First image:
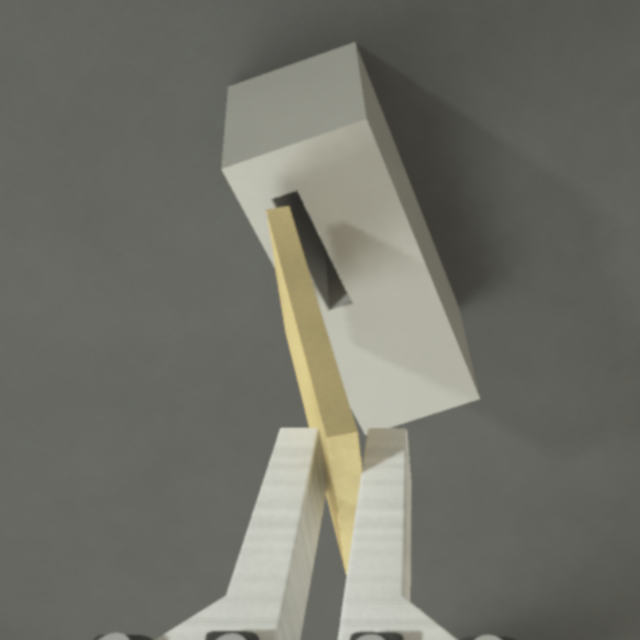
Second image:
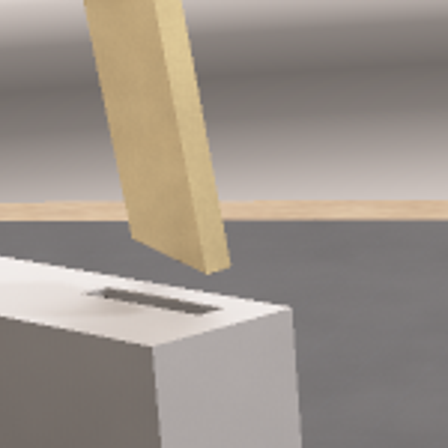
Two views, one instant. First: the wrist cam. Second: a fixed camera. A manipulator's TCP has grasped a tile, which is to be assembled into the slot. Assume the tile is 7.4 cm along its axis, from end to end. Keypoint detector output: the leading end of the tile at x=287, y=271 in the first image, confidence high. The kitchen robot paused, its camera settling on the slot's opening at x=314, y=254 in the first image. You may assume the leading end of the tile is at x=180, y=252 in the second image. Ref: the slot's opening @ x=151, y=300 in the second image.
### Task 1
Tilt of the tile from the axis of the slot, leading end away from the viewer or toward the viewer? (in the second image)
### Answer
away
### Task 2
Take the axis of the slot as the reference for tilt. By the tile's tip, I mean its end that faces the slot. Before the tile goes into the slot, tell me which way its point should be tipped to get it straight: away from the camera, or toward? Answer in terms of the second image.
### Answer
Toward
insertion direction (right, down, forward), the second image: [0.06, 0.93, 0.37]
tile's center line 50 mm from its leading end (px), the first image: x=326, y=416
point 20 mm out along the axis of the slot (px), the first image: x=317, y=307
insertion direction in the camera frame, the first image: [-0.15, -0.66, 0.73]
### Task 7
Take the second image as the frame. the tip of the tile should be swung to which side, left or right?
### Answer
left
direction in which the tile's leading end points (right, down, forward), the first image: [-0.29, -0.60, 0.74]
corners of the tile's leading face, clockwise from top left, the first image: x=265, y=209, x=288, y=205, x=306, y=328, x=285, y=332
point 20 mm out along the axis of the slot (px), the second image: x=140, y=186
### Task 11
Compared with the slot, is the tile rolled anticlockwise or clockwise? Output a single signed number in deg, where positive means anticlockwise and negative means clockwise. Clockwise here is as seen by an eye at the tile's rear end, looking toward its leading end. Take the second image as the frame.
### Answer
-16
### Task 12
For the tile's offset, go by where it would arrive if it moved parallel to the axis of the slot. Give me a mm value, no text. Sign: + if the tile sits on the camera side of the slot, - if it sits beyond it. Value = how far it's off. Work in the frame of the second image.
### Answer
-1
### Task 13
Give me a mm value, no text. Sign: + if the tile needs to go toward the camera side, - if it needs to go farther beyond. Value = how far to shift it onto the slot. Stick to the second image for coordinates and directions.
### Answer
1
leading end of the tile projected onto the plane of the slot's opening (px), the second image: x=184, y=296
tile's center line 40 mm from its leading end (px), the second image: x=135, y=26
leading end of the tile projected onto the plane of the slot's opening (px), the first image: x=286, y=251
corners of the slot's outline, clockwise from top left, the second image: x=81, y=293, x=105, y=286, x=223, y=308, x=199, y=314
